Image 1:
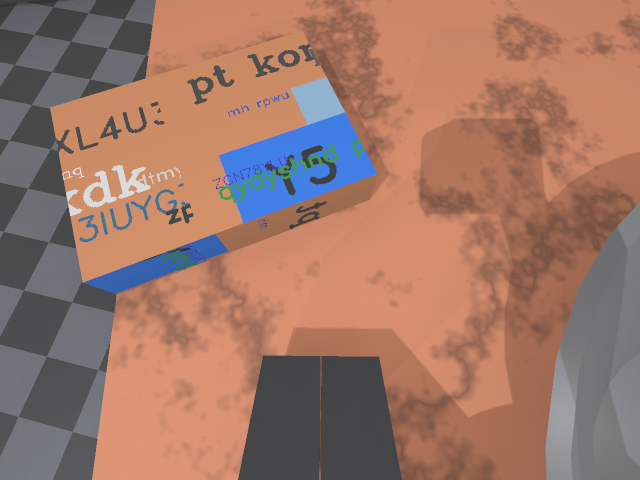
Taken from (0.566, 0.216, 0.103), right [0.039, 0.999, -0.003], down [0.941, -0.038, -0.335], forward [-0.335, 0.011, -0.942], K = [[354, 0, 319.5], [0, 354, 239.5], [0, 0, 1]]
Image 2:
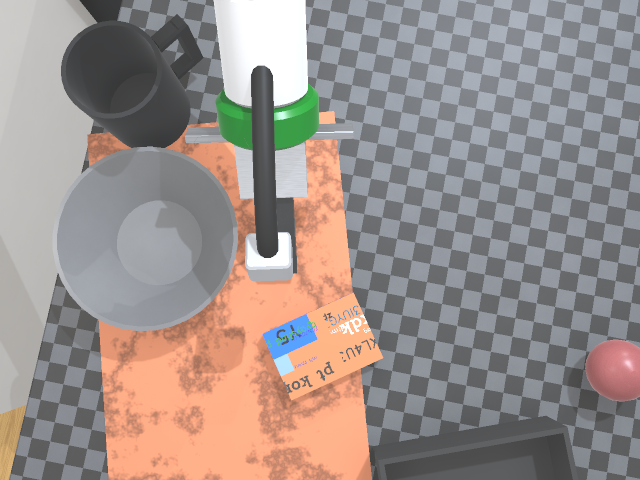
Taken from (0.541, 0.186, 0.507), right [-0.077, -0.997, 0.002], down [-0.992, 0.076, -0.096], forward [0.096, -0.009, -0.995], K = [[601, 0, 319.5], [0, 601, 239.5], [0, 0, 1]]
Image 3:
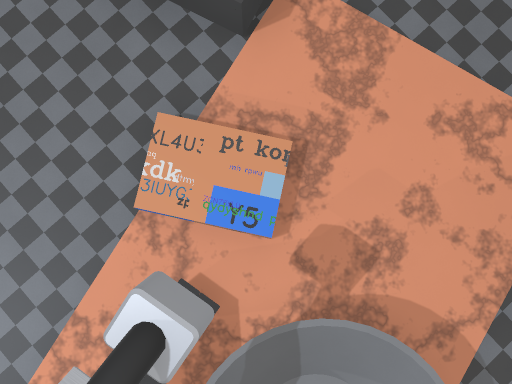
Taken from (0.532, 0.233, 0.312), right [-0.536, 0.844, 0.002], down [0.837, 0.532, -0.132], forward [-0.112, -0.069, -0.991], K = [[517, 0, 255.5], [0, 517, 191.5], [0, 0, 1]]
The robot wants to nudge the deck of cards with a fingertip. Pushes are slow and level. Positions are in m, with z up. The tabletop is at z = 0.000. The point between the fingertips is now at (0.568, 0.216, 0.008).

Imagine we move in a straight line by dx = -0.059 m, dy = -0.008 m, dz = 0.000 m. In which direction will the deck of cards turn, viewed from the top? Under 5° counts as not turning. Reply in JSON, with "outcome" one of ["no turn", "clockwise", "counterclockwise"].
{"outcome": "counterclockwise"}

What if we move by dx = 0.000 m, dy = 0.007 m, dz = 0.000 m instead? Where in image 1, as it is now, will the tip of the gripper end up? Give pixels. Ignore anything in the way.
(348, 376)

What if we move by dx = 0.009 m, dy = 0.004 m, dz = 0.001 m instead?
(337, 417)
